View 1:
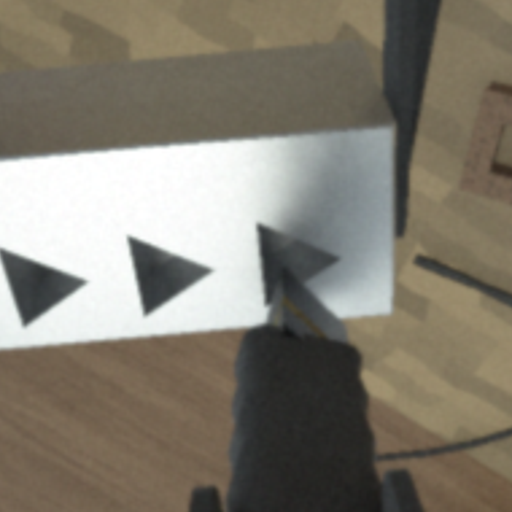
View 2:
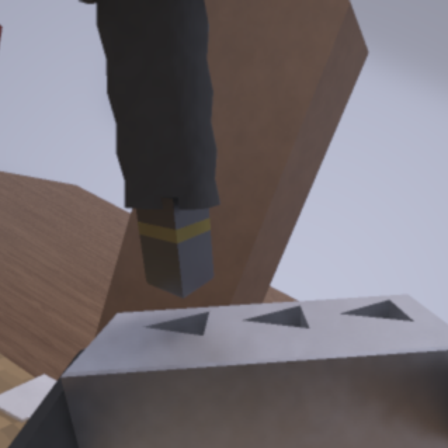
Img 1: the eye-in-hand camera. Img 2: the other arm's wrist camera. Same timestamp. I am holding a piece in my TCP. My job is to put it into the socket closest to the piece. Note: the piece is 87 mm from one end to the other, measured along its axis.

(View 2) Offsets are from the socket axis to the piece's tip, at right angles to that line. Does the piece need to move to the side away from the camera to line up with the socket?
No
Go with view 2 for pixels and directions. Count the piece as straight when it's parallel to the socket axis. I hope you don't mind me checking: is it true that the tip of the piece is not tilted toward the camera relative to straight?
Yes
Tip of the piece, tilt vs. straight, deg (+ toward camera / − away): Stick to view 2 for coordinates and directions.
-2.8°
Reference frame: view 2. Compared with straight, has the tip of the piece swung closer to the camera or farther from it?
farther
